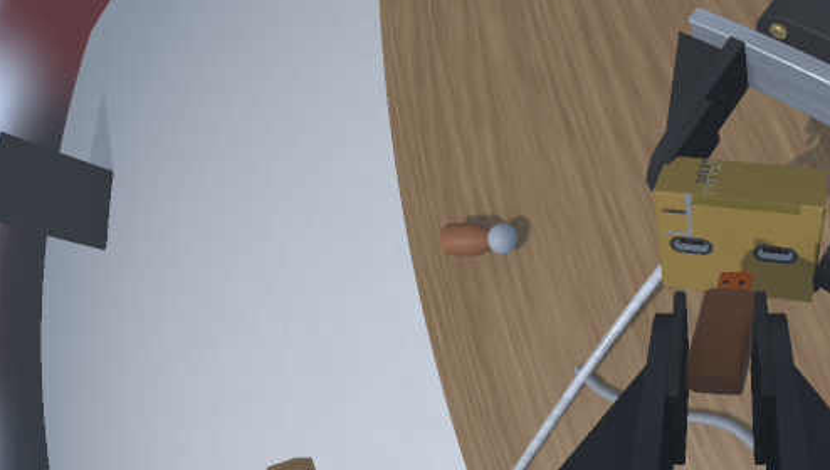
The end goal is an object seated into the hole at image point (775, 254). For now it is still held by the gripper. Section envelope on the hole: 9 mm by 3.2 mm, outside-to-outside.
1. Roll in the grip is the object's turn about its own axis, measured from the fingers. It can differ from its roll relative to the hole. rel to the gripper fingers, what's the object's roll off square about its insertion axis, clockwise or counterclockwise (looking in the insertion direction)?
counterclockwise
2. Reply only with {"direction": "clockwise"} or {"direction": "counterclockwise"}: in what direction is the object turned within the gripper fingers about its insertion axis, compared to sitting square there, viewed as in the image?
{"direction": "counterclockwise"}
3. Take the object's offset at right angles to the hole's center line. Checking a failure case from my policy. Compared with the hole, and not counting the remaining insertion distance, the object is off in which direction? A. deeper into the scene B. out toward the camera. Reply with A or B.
B
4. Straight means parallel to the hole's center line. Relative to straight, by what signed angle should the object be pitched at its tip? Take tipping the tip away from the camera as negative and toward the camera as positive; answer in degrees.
-5°
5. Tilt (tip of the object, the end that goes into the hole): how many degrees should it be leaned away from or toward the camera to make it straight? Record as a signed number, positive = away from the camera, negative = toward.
5°
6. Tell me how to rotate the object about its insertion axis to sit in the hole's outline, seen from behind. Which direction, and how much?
Clockwise, 10 degrees
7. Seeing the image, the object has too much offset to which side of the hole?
The left
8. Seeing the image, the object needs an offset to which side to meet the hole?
The right
